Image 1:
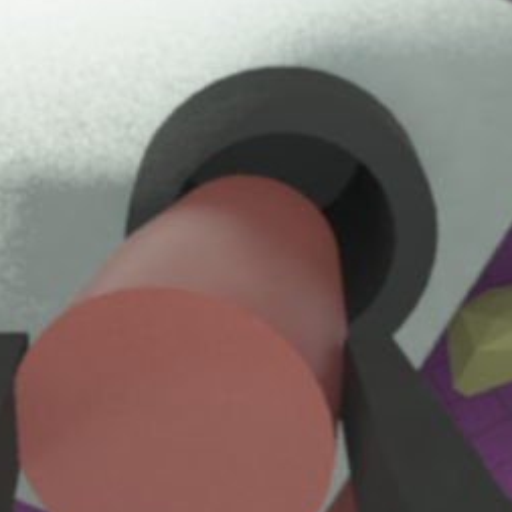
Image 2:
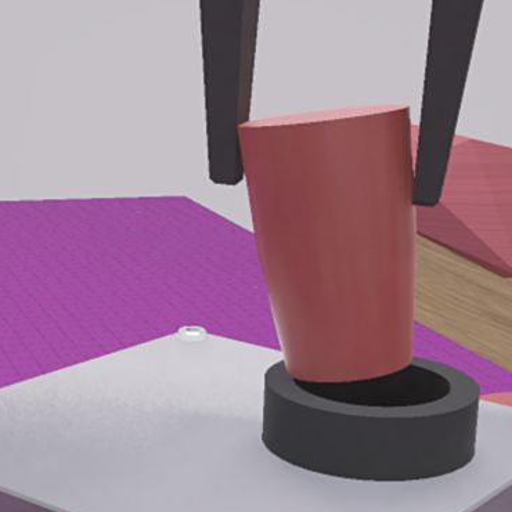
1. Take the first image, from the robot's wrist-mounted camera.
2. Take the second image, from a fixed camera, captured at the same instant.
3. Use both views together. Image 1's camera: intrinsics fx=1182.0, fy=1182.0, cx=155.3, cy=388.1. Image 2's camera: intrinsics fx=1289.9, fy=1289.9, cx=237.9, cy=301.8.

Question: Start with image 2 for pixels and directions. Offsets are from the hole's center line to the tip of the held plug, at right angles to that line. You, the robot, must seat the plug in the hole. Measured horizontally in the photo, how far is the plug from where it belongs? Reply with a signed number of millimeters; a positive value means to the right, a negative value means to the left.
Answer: -4 mm
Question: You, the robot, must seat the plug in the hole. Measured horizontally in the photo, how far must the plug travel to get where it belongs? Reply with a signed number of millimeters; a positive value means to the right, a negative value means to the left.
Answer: +4 mm
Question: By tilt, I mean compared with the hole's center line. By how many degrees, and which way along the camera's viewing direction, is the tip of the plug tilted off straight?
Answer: 2° toward the camera
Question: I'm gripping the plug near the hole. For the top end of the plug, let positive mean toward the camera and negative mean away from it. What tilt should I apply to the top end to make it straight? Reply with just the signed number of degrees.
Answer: 2
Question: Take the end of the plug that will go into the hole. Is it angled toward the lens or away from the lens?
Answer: Toward the lens
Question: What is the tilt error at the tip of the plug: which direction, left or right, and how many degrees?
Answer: Right, 9°
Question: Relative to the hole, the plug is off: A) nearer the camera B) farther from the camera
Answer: A
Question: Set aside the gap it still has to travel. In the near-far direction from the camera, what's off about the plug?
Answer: It's too near the camera.
